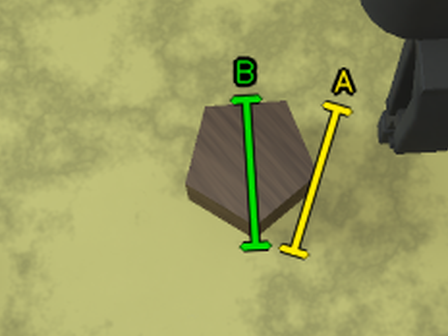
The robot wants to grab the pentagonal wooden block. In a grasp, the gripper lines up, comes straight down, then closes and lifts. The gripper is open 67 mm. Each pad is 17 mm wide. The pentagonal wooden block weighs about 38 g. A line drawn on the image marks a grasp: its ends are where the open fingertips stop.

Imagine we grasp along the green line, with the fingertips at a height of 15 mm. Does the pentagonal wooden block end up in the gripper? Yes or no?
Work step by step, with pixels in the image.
Open fingertips: (246, 99) and (255, 246)
Way in: clear.
The fingers overlap it by 14 mm from their tips.
Width at the pads: 54 mm
Once gripped, the pads press on it head-on.
Weight: about 38 g
Center of mass: (249, 166), 2 mm horizontally from the middle of where it's gripped
The pads can hold that.
Answer: Yes
